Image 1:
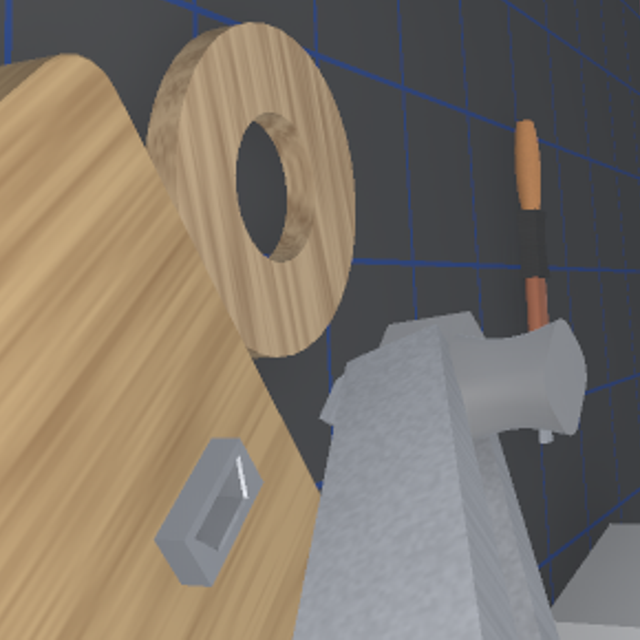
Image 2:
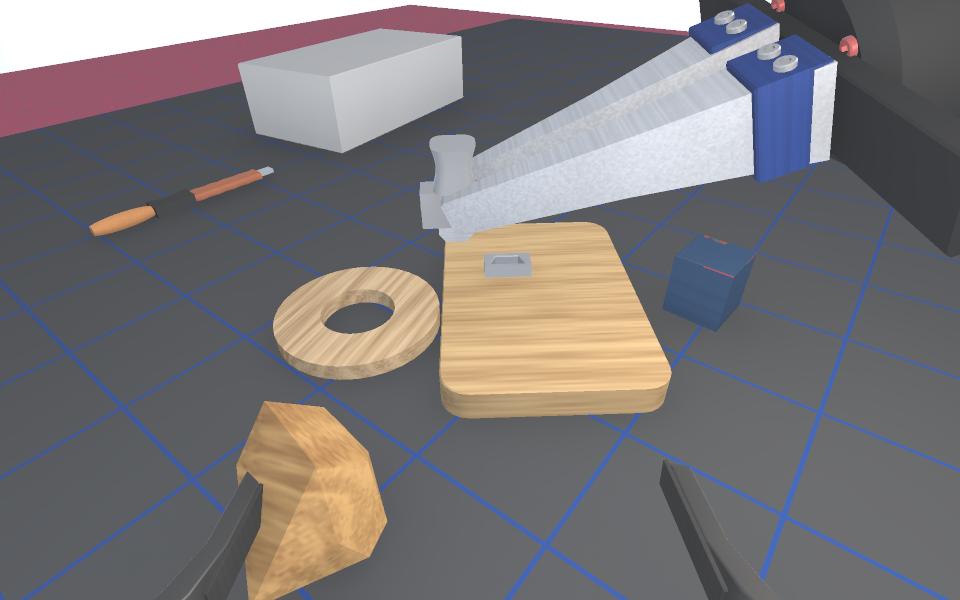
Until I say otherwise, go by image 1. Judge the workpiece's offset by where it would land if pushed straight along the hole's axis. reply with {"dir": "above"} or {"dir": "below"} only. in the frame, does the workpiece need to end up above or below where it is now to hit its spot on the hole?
{"dir": "below"}

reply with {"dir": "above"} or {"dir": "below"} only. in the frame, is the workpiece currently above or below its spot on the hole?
{"dir": "above"}

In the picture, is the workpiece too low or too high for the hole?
It's too high in the picture.

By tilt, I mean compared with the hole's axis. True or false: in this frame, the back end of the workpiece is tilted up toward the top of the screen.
True

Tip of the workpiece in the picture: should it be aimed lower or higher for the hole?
higher

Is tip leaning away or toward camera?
away

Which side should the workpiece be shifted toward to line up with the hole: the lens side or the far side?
the lens side
